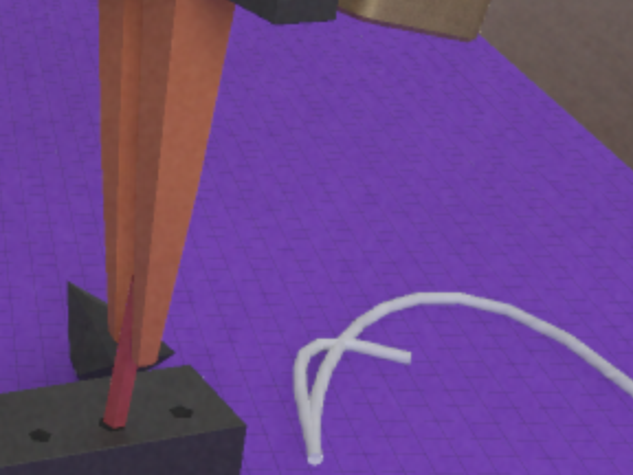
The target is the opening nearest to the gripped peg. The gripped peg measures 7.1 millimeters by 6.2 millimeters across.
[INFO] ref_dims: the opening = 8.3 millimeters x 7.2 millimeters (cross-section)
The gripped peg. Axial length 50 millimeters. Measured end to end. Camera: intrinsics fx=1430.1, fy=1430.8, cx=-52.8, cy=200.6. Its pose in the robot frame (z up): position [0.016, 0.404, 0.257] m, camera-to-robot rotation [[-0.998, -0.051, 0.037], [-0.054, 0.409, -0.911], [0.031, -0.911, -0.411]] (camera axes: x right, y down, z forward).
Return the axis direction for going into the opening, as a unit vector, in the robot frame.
[0.00, 0.00, -1.00]
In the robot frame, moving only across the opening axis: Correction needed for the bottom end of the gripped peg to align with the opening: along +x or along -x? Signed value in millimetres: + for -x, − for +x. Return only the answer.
-0.7
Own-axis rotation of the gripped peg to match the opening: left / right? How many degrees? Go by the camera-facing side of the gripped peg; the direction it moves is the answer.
Can't tell exactly from this view: probably between 5.0° left and 33.0° right. A closer look or another angle would help.
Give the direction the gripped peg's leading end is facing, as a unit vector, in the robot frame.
[0.06, -0.19, -0.98]
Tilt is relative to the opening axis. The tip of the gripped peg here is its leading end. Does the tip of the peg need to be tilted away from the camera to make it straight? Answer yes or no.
no
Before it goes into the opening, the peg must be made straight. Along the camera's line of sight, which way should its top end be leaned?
Away from the camera
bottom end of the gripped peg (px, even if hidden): (114, 420)
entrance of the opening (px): (112, 423)
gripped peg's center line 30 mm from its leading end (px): (131, 339)
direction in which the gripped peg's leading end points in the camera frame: [-0.08, 0.81, 0.57]
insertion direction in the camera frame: [-0.03, 0.91, 0.41]
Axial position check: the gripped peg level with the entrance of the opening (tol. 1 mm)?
yes
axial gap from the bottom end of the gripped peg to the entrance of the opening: 0.7 mm
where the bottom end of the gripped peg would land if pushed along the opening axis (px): (114, 422)
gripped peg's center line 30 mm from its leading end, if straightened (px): (123, 326)
